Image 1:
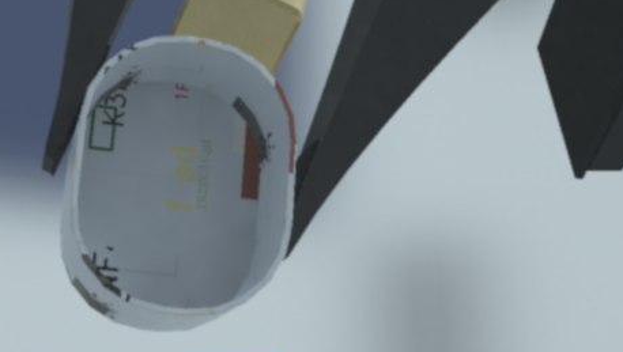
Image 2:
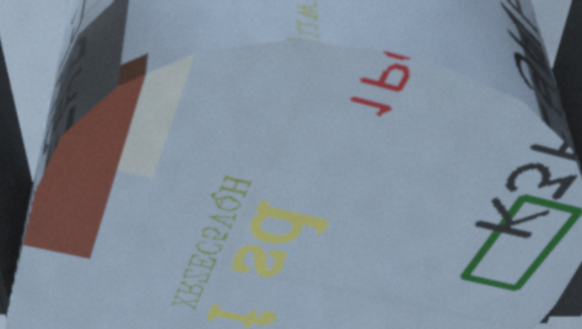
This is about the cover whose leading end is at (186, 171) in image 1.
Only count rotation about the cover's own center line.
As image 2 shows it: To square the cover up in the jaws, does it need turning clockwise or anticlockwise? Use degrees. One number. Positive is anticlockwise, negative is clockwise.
+18

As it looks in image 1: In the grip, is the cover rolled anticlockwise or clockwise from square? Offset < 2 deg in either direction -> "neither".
Anticlockwise
